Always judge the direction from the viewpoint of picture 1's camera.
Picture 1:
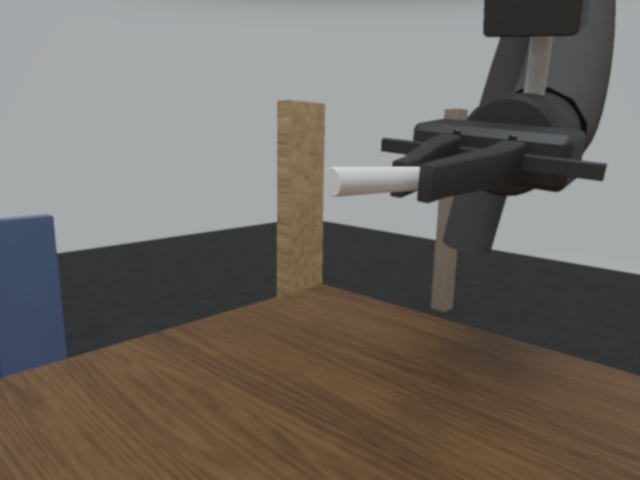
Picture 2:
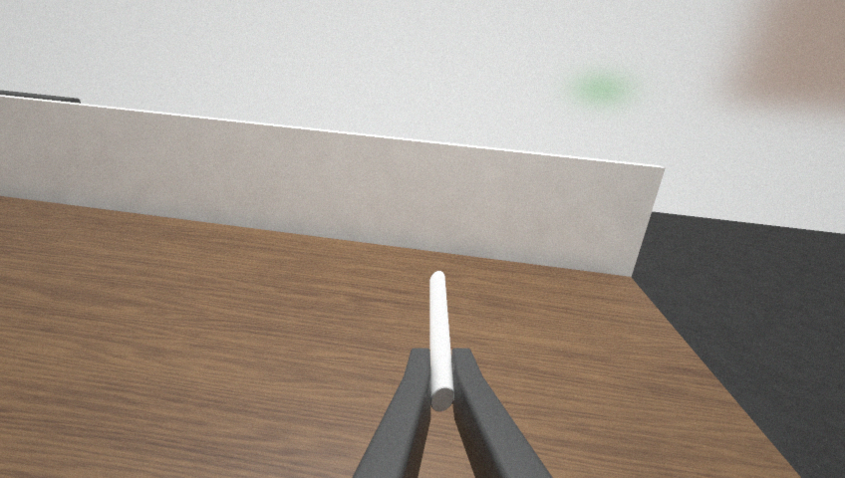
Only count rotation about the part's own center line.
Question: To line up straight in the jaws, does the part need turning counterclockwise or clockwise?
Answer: Clockwise
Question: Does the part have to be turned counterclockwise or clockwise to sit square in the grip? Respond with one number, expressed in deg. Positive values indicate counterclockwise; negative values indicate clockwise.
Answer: -16.0
